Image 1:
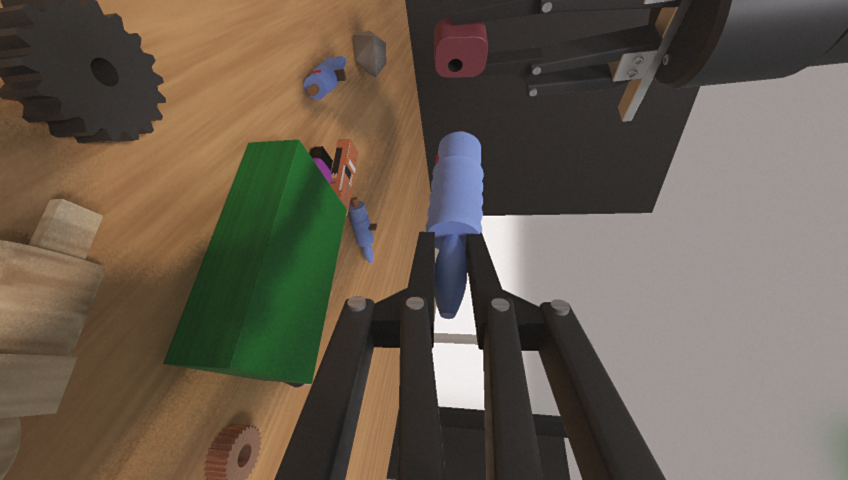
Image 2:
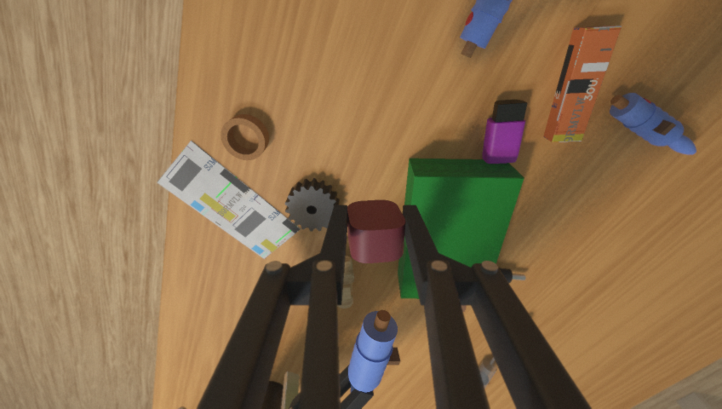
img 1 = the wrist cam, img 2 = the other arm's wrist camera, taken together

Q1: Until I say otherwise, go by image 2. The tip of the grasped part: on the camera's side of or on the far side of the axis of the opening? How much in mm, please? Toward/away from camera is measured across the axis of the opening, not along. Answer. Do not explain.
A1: Far side, 0.3 mm
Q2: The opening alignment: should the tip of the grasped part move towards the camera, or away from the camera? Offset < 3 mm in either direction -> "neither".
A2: neither
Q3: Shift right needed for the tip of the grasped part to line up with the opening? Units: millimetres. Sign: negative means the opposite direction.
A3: -2.3
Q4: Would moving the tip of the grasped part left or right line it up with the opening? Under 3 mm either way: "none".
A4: none
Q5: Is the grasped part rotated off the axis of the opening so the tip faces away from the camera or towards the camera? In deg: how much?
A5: Towards, 4°
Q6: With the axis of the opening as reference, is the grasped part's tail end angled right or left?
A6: Left
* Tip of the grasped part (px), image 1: (460, 137)
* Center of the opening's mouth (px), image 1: (455, 65)
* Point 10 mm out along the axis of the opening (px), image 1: (456, 78)
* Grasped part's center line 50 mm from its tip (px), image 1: (454, 218)
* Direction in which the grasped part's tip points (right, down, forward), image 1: [0.11, -0.81, 0.58]
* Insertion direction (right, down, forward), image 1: [-0.01, -0.90, 0.44]
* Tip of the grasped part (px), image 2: (383, 315)
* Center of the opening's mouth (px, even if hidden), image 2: (381, 240)
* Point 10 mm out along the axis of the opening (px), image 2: (381, 258)
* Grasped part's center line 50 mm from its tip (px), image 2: (366, 367)
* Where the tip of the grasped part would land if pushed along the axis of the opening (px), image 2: (386, 240)
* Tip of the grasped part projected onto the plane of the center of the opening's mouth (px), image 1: (455, 69)
